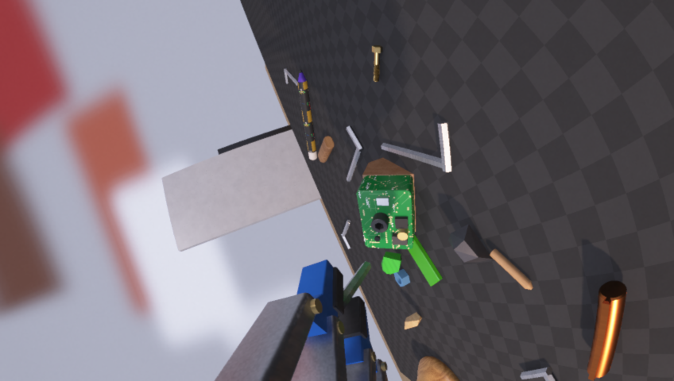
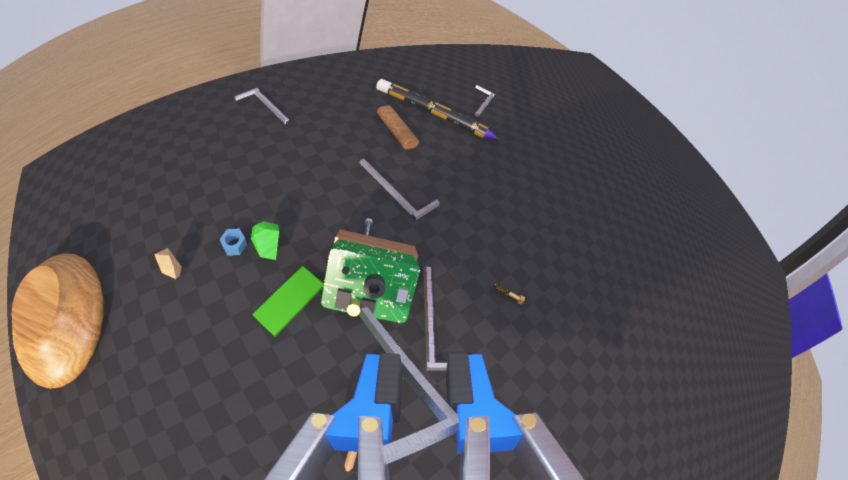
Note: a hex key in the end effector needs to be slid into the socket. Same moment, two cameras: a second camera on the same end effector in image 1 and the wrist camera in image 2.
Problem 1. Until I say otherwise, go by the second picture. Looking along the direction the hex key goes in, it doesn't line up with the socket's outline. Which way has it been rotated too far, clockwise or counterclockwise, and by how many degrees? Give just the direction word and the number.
counterclockwise 15

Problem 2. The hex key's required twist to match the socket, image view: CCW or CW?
CW

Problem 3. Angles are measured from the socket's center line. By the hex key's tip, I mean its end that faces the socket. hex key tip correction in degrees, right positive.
25

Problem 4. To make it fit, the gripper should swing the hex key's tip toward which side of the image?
Right

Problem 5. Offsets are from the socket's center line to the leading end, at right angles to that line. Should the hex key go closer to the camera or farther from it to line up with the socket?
Farther

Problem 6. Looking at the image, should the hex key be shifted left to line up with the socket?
No

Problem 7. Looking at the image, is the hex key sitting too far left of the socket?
Yes

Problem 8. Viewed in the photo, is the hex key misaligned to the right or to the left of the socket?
Left

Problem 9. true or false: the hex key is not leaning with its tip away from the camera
true

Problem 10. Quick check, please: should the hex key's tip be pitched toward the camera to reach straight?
No

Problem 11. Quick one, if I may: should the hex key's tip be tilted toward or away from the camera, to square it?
Away
